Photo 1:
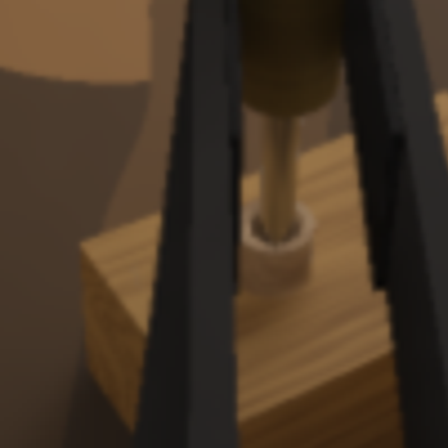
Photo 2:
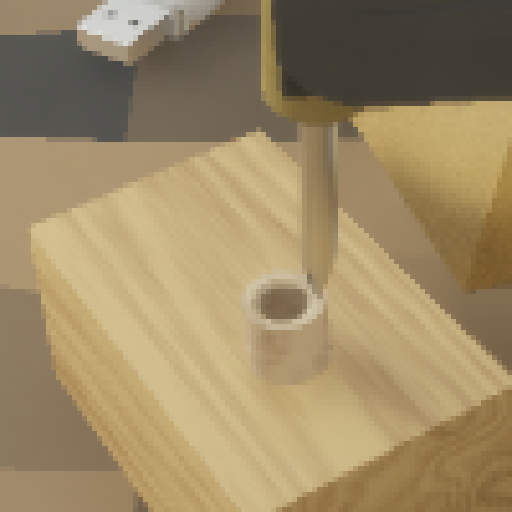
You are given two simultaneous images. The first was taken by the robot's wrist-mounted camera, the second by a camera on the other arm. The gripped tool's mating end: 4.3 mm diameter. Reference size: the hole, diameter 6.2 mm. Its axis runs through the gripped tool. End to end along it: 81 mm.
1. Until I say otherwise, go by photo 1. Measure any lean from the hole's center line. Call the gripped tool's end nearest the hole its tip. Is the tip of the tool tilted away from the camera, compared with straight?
Yes
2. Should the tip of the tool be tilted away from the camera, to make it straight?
No
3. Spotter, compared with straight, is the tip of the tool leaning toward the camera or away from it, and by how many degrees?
Away from the camera, 4.2°
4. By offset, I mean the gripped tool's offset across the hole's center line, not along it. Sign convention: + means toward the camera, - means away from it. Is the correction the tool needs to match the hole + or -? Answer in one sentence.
The correction is -.
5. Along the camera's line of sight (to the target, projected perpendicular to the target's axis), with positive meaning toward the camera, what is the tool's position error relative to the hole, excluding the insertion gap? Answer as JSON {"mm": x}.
{"mm": 4.0}
